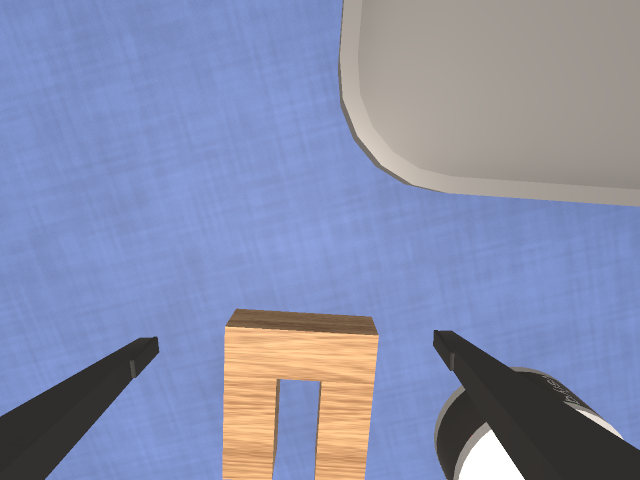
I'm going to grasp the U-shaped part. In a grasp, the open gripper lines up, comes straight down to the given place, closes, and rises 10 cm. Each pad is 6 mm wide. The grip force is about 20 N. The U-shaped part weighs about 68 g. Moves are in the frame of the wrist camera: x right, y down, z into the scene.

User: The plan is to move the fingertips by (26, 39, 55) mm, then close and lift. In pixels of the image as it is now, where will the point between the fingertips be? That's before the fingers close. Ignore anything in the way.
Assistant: (351, 385)

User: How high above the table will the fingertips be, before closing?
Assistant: 11 mm

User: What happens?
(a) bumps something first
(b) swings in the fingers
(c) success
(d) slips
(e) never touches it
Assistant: a
